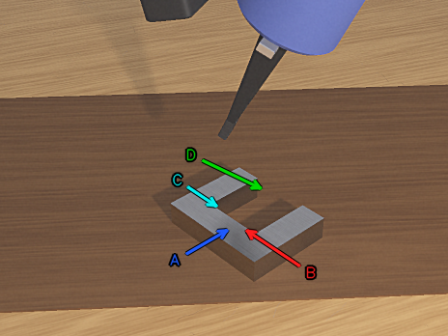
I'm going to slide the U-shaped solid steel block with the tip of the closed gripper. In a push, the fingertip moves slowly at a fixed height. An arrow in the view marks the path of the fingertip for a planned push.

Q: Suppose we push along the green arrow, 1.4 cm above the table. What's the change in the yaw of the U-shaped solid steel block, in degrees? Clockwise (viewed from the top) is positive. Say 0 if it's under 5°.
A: 23
